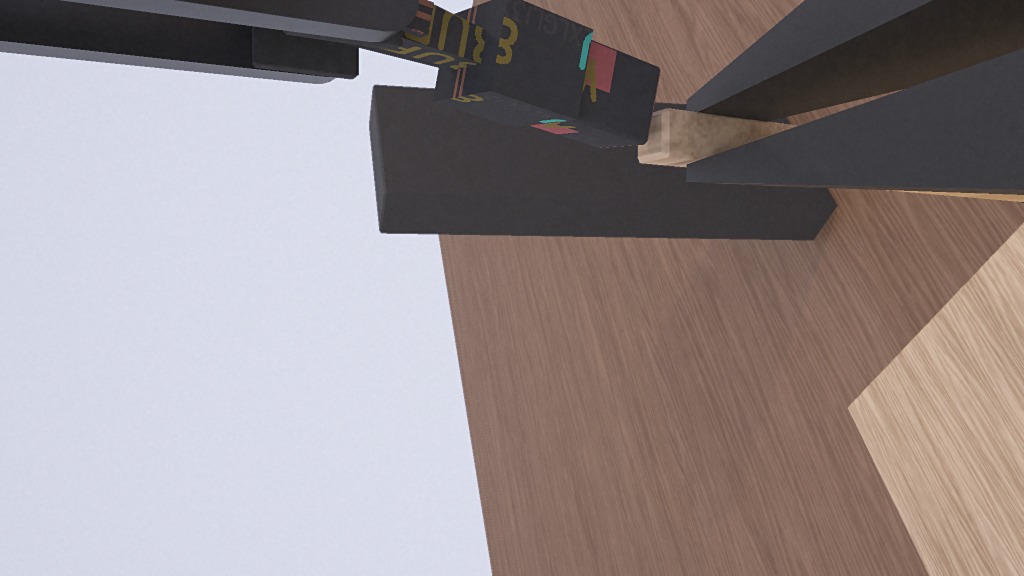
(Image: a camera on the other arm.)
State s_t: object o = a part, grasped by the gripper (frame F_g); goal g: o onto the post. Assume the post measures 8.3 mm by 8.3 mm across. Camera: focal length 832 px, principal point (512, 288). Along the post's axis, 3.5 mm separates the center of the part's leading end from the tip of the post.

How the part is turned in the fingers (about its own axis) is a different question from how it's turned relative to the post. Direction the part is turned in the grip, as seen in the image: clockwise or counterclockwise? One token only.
clockwise

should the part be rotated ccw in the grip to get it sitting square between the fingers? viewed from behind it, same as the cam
yes

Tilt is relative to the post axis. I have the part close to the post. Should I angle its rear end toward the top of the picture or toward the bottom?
Bottom

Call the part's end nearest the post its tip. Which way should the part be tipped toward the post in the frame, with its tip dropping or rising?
rising

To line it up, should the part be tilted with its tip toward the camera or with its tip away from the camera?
Tilt it 2.6° with its tip toward the camera.

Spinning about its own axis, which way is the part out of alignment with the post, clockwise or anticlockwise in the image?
It's out clockwise.

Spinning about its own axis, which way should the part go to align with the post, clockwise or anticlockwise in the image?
It should go anticlockwise.

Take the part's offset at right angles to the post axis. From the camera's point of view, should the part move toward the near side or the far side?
Toward the near side.

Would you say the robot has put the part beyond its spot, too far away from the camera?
Yes

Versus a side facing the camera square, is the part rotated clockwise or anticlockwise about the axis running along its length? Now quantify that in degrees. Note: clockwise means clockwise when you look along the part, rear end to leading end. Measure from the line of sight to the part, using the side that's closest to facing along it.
anticlockwise, 16.8°
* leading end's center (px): (629, 109)
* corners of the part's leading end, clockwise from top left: (611, 75), (662, 66), (648, 145), (598, 148)
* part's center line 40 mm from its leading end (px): (421, 34)
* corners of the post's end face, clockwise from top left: (637, 119), (662, 112), (662, 152), (637, 158)
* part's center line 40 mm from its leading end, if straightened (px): (408, 80)
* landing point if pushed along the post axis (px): (645, 111)
